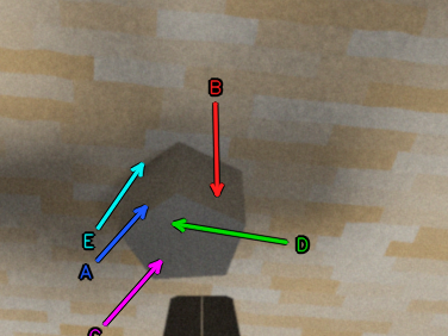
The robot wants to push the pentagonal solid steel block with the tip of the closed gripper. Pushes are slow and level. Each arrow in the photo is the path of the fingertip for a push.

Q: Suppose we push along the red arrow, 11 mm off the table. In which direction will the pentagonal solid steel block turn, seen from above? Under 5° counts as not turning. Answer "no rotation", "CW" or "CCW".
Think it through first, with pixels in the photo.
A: The push goes from (215, 103) to (217, 194).
In the photo, it goes mostly down.
The center of mass is at (184, 214). Projected to the push's height, it's at (185, 208).
The push's line passes right of the center of mass.
Pushing down, right of the center of mass, turns it clockwise.
Answer: CW
